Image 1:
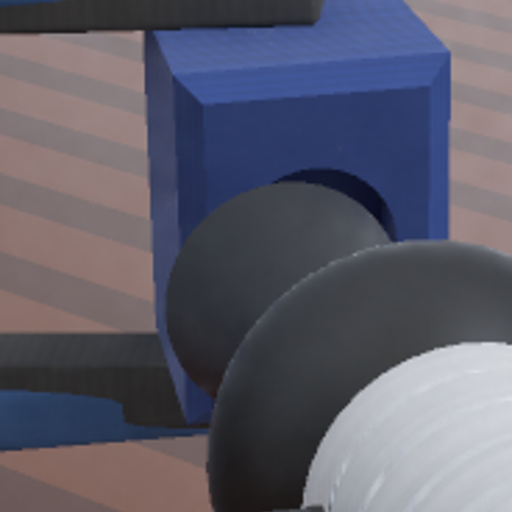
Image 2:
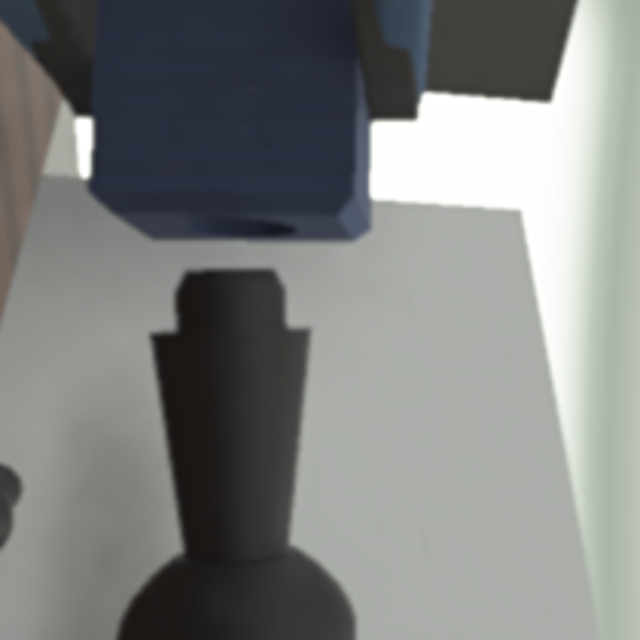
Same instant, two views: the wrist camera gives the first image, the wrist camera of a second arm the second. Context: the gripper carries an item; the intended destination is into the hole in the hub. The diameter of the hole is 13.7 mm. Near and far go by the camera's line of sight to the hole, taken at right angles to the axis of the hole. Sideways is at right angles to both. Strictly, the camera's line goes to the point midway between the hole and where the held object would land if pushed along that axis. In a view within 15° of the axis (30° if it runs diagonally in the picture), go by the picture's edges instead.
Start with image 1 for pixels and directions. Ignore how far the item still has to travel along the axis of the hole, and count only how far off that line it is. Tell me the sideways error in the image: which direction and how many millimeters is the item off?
Left, 4.8 mm
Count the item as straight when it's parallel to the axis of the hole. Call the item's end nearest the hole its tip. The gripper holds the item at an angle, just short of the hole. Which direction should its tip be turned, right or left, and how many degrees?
Right, 6 degrees
